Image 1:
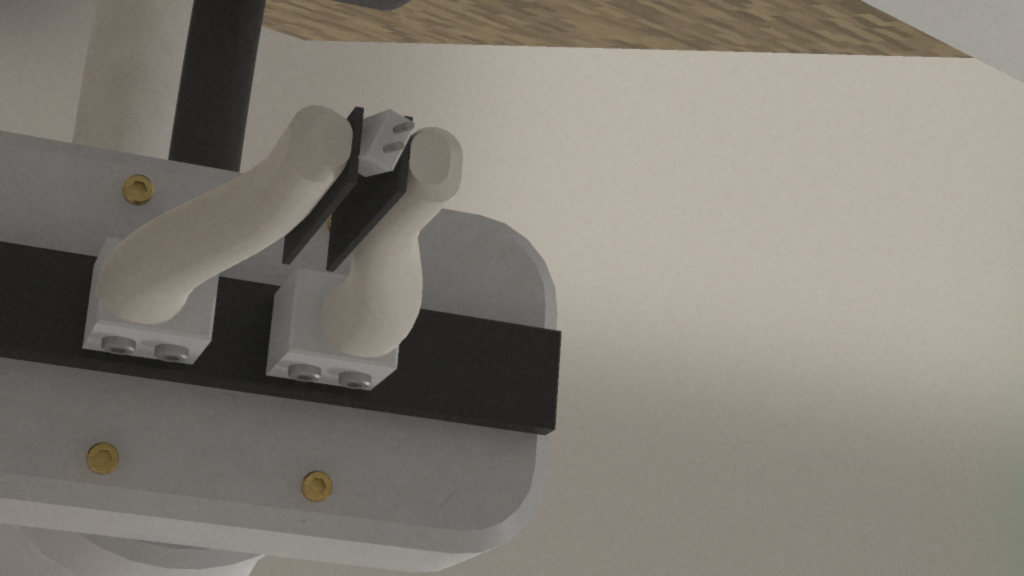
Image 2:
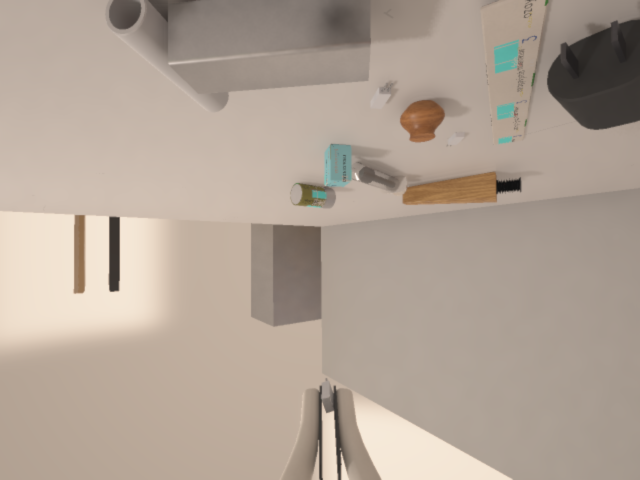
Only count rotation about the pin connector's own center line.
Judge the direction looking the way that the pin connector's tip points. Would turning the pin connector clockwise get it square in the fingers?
Yes

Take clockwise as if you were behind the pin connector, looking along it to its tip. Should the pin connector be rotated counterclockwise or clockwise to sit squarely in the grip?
Clockwise

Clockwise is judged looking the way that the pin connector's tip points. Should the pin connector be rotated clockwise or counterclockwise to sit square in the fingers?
Clockwise
